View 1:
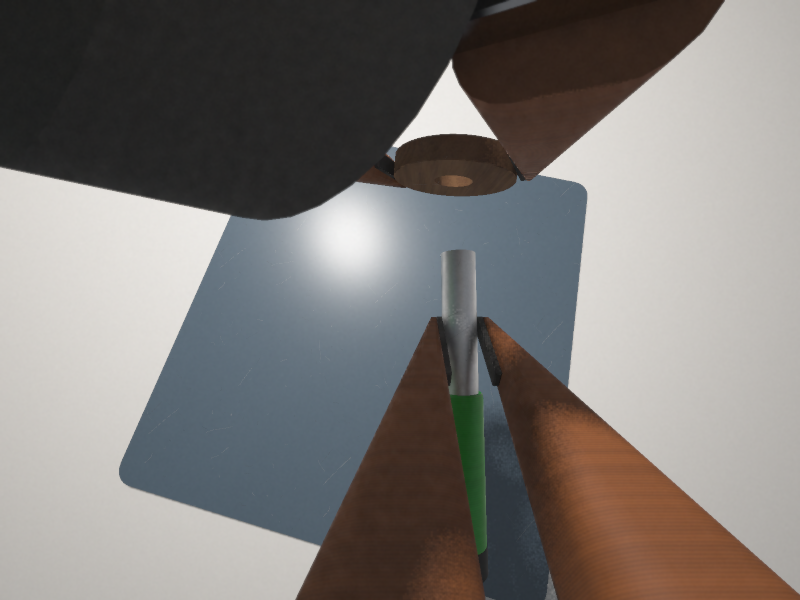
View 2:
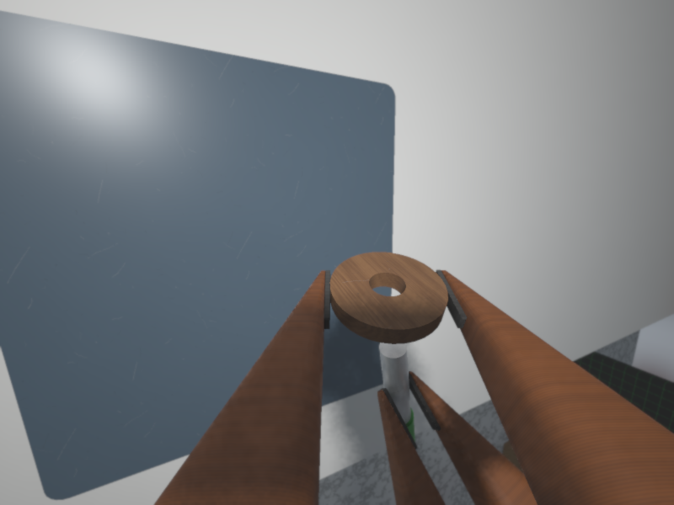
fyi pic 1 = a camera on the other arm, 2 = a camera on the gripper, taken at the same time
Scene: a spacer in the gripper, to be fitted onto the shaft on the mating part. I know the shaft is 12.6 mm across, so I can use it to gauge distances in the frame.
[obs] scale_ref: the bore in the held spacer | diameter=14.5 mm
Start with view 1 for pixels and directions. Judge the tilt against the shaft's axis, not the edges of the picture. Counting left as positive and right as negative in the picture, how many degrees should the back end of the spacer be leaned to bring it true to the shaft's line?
6.7°

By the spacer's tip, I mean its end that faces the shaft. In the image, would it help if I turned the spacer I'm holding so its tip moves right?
Yes

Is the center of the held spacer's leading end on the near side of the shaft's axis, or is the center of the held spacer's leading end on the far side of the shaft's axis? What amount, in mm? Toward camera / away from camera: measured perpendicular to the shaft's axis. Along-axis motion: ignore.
0.4 mm to the far side

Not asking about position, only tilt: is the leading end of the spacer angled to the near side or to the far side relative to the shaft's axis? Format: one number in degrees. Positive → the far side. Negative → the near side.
9.8

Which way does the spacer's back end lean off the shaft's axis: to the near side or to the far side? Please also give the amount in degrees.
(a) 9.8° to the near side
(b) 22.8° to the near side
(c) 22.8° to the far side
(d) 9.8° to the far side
a

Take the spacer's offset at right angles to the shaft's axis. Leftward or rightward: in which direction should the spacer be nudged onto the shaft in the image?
Rightward

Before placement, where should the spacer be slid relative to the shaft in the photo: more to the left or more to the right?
It should be slid more to the right.
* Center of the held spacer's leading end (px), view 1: [453, 181]
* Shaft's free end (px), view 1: [457, 253]
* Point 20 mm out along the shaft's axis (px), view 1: [456, 201]
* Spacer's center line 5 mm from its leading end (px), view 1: [454, 167]
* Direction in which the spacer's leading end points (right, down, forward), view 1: [-0.08, 0.99, 0.09]
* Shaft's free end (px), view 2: [392, 347]
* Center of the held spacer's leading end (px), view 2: [385, 298]
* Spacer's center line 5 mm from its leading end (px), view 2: [386, 288]
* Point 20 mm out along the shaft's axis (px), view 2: [389, 313]
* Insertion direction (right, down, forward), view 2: [0.16, 0.88, 0.44]
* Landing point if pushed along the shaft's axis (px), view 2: [390, 347]
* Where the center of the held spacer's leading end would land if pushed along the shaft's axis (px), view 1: [454, 254]
